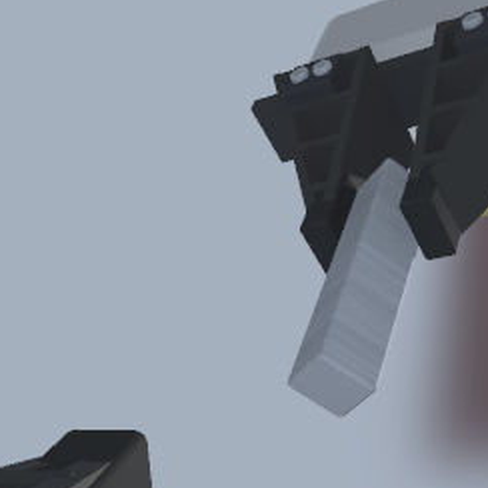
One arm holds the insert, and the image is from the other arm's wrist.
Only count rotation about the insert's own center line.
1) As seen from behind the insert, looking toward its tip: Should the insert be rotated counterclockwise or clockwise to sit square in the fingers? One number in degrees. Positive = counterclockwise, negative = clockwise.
29
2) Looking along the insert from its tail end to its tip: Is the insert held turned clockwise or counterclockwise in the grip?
Clockwise
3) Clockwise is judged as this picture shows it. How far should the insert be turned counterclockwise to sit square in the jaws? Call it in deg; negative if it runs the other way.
-29
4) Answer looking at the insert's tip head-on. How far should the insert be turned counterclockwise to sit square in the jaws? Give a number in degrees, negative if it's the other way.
-29
